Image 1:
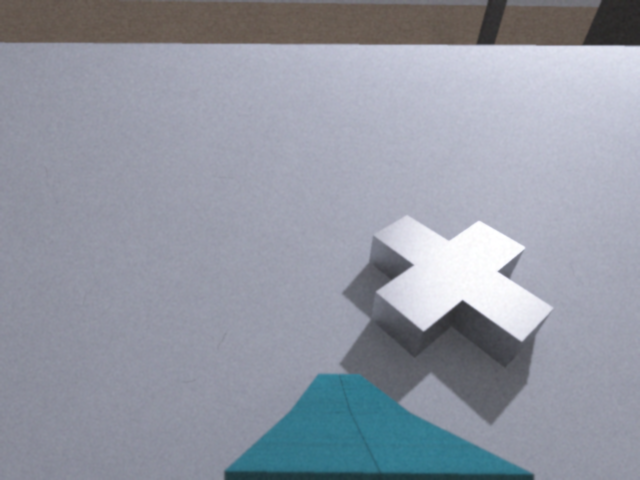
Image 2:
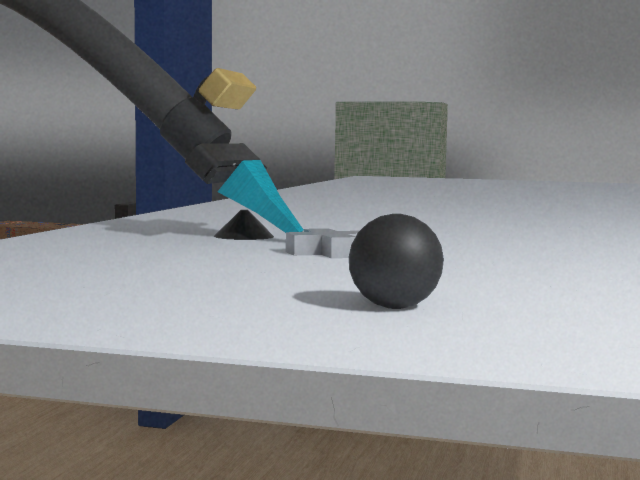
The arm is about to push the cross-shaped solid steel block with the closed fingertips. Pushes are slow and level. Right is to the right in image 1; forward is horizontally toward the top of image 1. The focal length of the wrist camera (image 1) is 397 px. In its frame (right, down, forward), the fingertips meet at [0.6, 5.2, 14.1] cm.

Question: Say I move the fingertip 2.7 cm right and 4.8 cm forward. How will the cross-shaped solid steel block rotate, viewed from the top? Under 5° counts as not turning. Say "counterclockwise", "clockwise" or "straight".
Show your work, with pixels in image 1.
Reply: The push goes from [338, 385] to [395, 285].
In image 1, it goes mostly up.
The center of mass is at [450, 282].
The push's line passes left of the center of mass.
Pushing up, left of the center of mass, turns it clockwise.
Answer: clockwise
